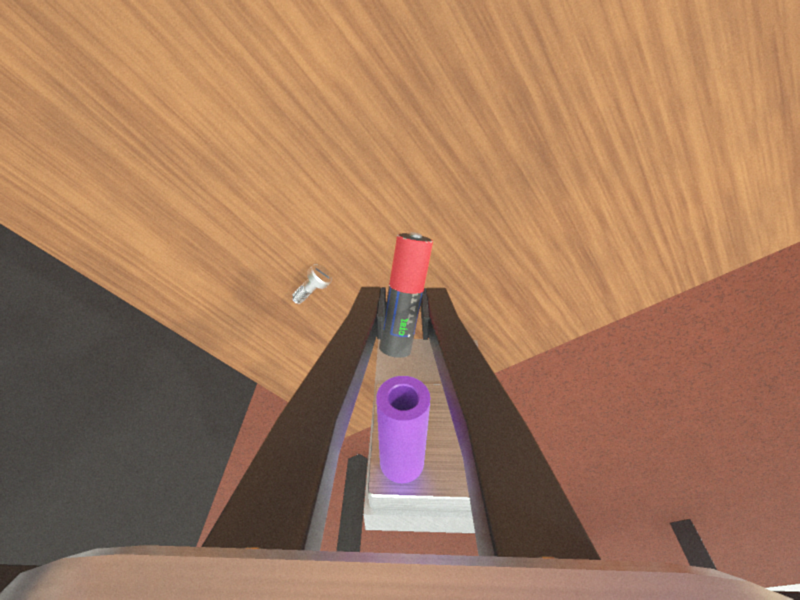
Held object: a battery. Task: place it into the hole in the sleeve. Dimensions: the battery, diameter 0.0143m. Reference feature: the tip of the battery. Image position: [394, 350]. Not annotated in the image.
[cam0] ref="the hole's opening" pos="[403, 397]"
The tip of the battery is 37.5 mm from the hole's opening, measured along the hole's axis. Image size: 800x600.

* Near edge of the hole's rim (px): [403, 409]
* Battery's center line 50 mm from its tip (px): [415, 237]
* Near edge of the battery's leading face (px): [395, 358]
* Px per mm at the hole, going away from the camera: 1.6
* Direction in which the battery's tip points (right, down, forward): [-0.16, 0.92, 0.36]
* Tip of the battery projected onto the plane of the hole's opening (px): [394, 401]
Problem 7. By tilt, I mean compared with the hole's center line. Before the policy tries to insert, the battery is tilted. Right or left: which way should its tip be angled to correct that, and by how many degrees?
Right, 9 degrees
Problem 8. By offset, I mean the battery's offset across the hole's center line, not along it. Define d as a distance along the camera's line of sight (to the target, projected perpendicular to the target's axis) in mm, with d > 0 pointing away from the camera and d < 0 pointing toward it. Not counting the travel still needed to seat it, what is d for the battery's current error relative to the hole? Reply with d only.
-2.5
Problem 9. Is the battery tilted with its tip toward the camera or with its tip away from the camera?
It's tilted 20° with its tip toward the camera.
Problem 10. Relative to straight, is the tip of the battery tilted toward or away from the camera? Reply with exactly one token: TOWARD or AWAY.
TOWARD
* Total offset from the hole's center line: 0.0049 m
